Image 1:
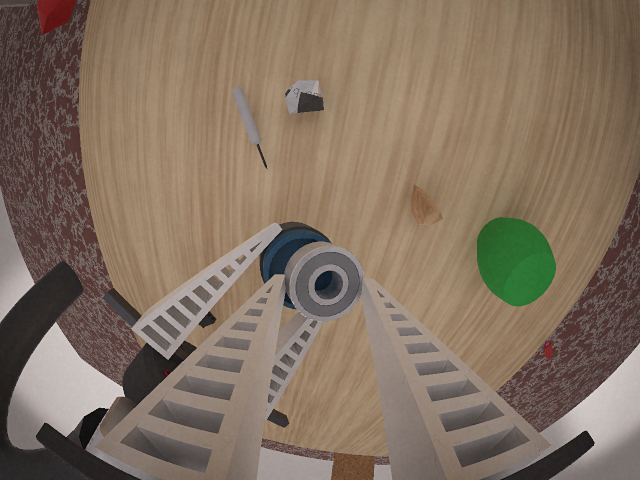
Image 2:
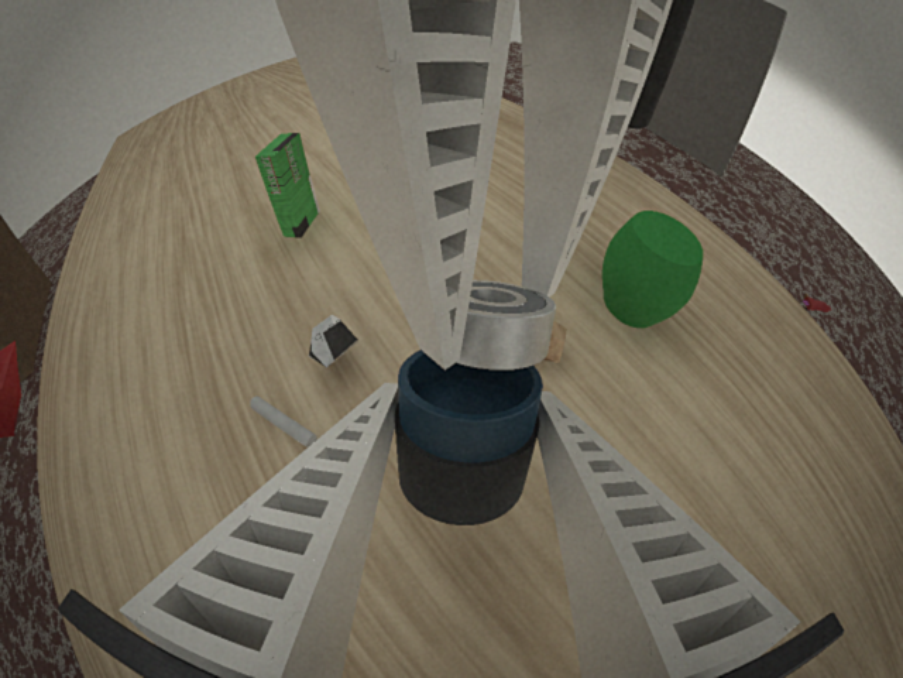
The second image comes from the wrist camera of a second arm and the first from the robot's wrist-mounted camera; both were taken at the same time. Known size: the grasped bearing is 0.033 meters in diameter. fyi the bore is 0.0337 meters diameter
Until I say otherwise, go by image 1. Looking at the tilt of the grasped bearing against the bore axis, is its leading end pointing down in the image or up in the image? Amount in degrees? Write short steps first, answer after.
Leading end at (319, 277)
10 mm back along its center line: (326, 283)
If it were straight, that would be at (325, 284)
The difference has a component of 0.9 px up in the image
At about 2.24 px/mm, that's 0.9 / 2.24 = 0.4 mm
Its back end leans asin(0.4 / 10) = 2° that way, so its leading end points down in the image
=> 2° down
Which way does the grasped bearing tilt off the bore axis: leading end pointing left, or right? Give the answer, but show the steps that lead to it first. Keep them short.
Leading end at (319, 277)
10 mm back along its center line: (326, 283)
If it were straight, that would be at (325, 284)
The difference has a component of 1.7 px right
At about 2.31 px/mm, that's 1.7 / 2.31 = 0.7 mm
Its back end leans asin(0.7 / 10) = 4° that way, so its leading end points left
=> left
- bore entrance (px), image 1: (304, 273)
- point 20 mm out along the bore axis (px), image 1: (313, 287)
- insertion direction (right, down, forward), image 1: [-0.24, -0.16, 0.96]
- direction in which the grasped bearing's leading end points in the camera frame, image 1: [-0.31, -0.12, 0.94]
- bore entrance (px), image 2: (471, 373)
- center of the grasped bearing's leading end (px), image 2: (487, 340)
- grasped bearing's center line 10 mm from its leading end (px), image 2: (491, 304)
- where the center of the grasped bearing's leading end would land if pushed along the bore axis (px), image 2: (484, 366)
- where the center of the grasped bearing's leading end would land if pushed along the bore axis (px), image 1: (315, 272)
